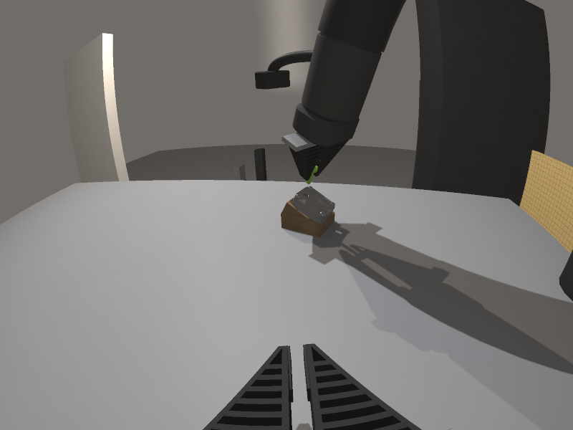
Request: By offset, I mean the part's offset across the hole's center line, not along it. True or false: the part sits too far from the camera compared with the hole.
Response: True

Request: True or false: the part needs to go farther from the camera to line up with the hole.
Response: False

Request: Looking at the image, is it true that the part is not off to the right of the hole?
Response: Yes

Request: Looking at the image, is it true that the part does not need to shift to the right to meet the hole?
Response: No

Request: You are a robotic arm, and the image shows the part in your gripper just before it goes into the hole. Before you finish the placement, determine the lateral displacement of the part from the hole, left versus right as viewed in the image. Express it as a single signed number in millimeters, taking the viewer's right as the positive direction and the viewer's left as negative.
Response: -5 mm
